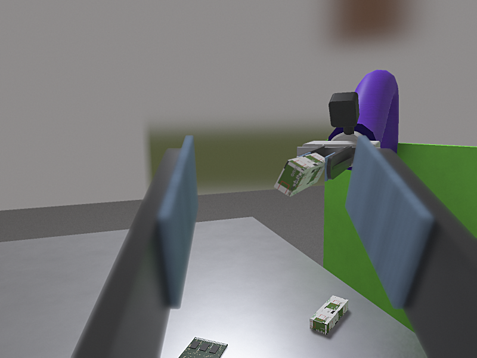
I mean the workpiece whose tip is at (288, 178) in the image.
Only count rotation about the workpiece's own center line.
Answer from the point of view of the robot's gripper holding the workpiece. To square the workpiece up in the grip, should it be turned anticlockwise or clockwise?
Clockwise
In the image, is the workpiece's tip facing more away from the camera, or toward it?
Toward
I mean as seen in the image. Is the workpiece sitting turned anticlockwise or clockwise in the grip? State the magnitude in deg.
Clockwise, 28 deg
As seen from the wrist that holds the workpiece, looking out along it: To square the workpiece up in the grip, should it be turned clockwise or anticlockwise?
Clockwise
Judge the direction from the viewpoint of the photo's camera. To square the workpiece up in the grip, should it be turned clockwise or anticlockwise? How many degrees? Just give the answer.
Anticlockwise, 28 deg
